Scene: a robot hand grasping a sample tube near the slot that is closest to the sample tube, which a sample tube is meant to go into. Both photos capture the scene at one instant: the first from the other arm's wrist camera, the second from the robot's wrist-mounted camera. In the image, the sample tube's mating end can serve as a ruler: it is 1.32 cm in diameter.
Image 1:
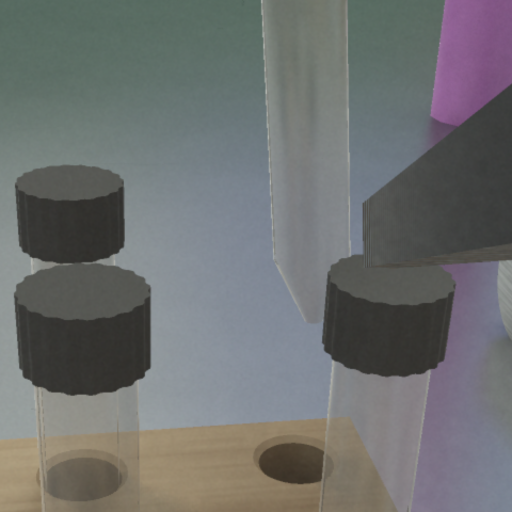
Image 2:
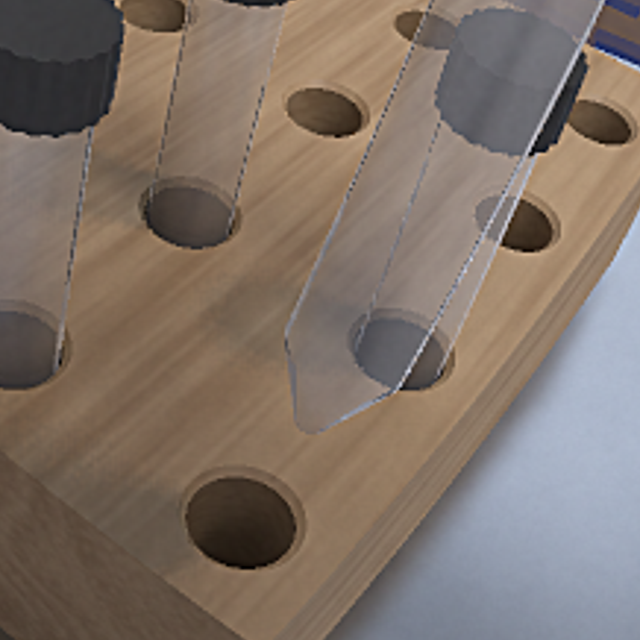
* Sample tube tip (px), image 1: (313, 319)
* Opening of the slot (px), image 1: (296, 458)
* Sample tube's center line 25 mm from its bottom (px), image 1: (309, 183)
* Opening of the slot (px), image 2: (242, 517)
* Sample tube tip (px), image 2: (309, 422)
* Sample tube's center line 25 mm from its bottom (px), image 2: (393, 259)
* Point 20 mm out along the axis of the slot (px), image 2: (277, 424)
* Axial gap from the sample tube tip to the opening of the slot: 0.027 m
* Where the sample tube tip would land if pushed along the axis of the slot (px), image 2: (258, 548)
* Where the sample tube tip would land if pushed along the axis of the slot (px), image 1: (303, 445)
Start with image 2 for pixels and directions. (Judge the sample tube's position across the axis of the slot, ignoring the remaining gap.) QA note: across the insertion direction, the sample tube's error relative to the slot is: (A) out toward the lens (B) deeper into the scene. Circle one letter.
A
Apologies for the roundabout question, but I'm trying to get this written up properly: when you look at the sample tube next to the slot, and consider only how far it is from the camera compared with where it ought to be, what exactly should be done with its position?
Move it farther from the camera
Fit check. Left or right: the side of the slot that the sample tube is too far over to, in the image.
Right
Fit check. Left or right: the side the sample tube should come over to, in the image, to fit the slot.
Left
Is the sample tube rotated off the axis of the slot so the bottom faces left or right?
Left
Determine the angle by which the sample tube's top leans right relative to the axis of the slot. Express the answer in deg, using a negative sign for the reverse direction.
5
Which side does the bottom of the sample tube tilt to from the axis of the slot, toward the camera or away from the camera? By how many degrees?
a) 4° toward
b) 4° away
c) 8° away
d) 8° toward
a
